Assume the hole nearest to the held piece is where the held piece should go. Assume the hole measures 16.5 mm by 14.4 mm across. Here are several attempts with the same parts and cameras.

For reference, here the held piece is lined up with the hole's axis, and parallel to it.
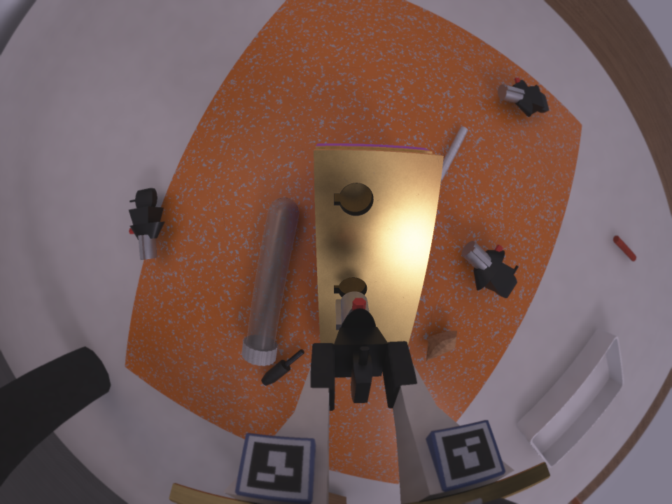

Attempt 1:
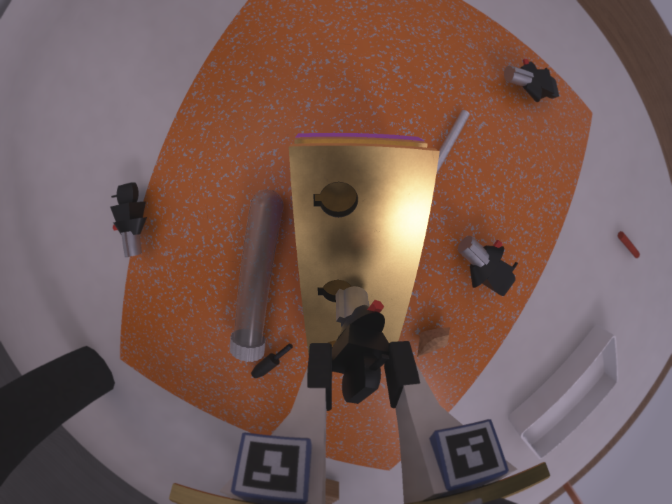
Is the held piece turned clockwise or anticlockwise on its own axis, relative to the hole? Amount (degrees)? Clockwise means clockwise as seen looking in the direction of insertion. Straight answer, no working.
Clockwise, 24 deg

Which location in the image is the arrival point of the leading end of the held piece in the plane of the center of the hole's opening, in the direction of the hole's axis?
(353, 290)

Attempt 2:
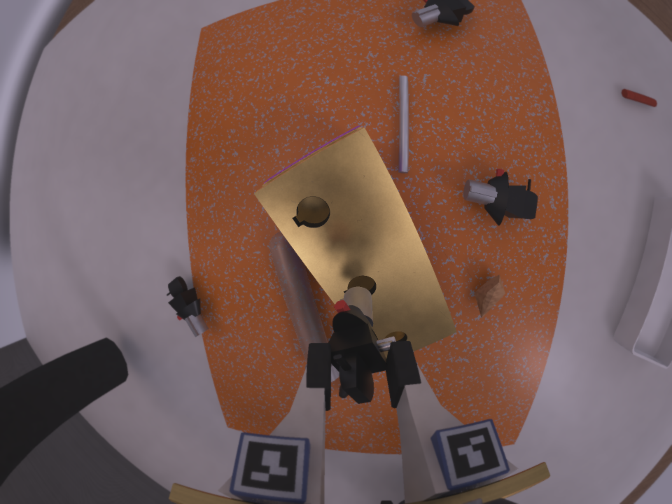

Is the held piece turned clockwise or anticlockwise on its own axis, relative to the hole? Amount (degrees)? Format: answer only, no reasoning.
Clockwise, 4 deg

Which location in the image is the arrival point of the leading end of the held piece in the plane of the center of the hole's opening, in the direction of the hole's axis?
(355, 282)

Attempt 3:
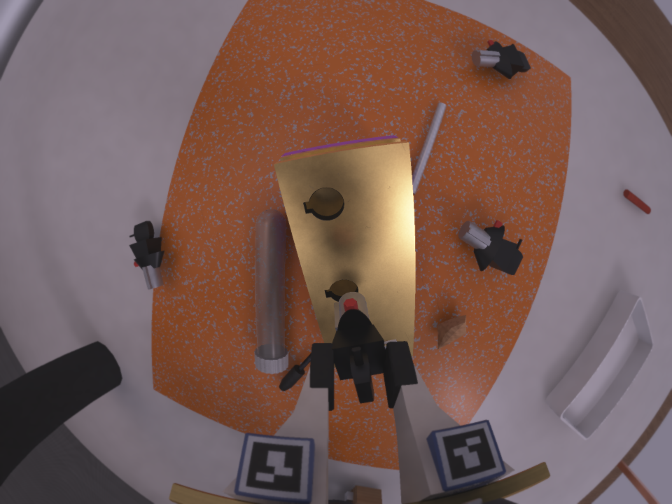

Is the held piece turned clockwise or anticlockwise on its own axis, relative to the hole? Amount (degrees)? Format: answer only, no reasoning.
Anticlockwise, 1 deg

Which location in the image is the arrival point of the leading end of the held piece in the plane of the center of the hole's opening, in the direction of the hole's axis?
(351, 290)

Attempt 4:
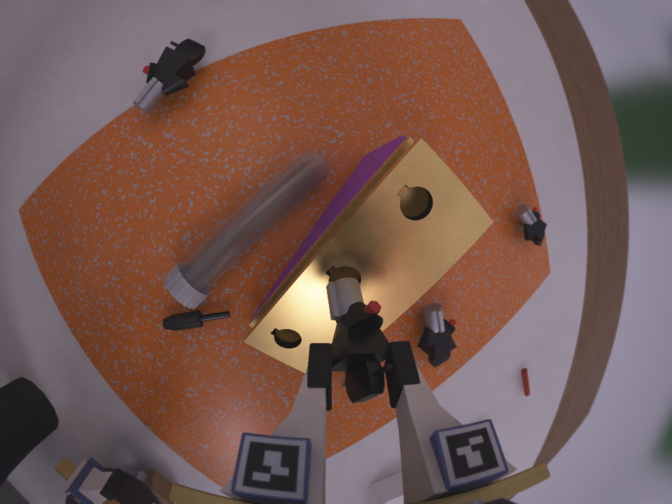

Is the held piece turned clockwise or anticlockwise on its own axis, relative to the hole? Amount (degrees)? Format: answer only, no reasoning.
Anticlockwise, 18 deg

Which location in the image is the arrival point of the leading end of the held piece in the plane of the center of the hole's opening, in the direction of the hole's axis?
(344, 281)
